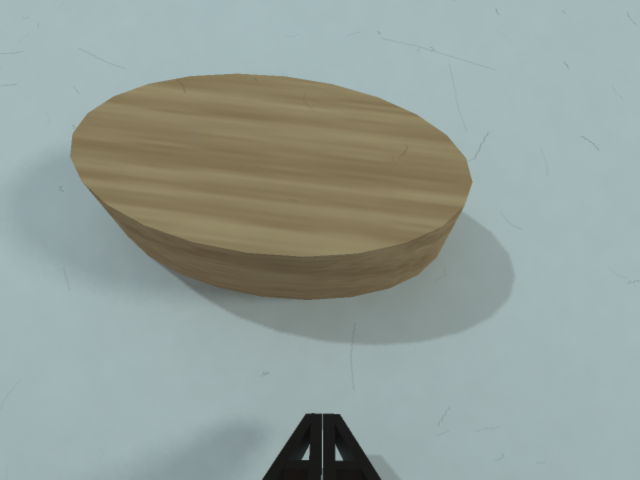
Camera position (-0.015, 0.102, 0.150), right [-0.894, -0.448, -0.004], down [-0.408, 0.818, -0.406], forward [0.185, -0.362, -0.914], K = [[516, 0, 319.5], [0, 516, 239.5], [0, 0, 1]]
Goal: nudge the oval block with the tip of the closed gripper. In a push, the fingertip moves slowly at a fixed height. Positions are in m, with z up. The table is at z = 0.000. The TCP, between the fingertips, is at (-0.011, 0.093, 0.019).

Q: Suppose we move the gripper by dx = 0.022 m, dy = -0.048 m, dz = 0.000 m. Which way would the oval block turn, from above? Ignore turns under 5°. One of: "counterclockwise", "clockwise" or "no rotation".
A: counterclockwise
